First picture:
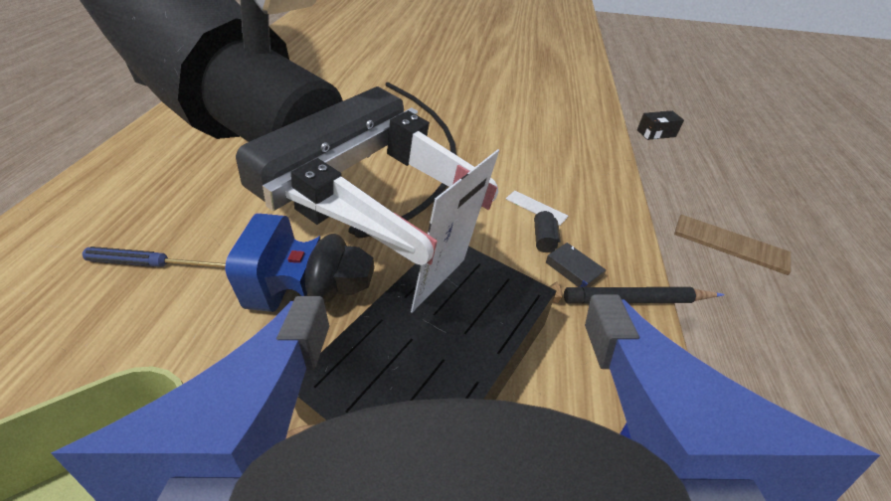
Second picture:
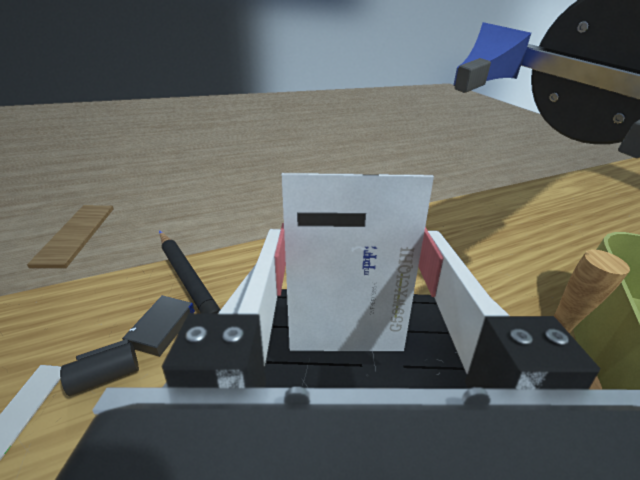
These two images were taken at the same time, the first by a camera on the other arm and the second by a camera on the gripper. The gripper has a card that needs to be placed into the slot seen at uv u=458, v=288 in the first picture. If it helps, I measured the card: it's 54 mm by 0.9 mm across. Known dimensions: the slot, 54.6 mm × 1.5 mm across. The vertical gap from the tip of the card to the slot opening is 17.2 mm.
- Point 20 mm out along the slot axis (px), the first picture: [460, 267]
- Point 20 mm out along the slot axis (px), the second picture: [310, 339]
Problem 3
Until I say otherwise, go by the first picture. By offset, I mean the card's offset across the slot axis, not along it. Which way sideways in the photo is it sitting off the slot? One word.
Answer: left
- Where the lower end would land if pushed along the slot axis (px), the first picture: [438, 302]
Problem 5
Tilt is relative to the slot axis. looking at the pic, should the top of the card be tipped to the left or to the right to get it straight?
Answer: left
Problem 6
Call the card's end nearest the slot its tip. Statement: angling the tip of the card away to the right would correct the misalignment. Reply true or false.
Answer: true
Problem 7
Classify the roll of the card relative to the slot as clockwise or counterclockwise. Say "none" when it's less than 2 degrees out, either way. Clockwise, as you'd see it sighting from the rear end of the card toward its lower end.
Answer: none
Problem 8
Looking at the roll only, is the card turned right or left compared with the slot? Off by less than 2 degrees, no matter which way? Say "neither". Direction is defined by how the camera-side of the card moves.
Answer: neither
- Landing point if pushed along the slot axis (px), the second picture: [343, 371]
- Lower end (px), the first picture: [438, 284]
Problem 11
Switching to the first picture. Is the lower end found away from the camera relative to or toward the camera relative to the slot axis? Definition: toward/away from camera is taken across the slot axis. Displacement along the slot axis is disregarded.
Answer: Toward
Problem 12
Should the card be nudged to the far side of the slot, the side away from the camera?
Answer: Yes
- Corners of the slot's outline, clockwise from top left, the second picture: [257, 360], [360, 364], [360, 366], [256, 363]
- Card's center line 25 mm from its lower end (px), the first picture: [446, 257]
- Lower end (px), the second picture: [346, 350]
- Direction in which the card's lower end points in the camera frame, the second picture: [-0.02, 0.88, 0.48]
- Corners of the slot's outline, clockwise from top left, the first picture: [478, 264], [480, 264], [435, 314], [433, 313]
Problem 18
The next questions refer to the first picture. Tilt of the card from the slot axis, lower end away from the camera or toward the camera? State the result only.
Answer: Away
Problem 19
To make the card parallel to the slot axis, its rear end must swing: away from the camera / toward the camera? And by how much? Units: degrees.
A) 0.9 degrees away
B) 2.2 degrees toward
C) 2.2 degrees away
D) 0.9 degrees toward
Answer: C
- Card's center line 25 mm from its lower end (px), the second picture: [349, 309]
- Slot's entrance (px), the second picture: [309, 363]
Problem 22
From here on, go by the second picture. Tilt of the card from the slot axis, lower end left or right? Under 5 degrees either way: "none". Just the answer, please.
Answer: none
